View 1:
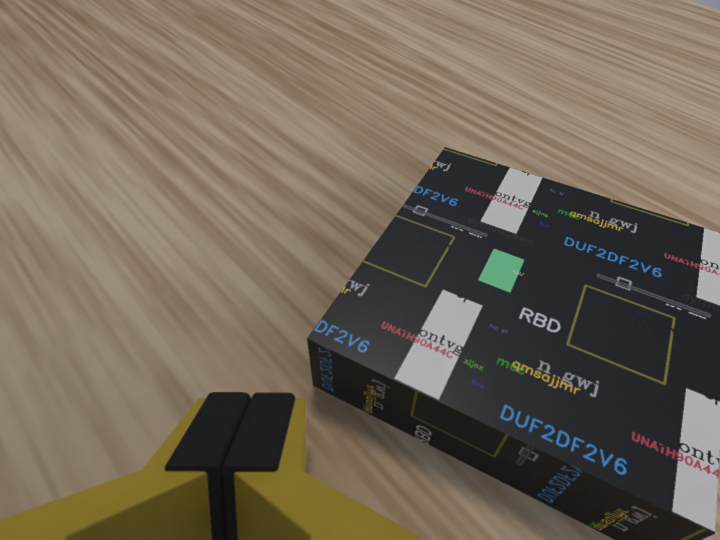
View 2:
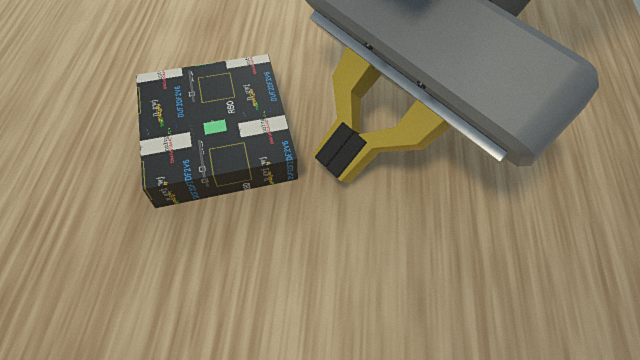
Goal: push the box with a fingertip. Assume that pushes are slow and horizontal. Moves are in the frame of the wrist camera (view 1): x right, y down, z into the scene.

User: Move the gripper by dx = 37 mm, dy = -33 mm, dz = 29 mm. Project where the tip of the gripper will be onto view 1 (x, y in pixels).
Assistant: (412, 274)

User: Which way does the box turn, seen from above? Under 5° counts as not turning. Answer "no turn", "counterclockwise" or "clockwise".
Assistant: clockwise
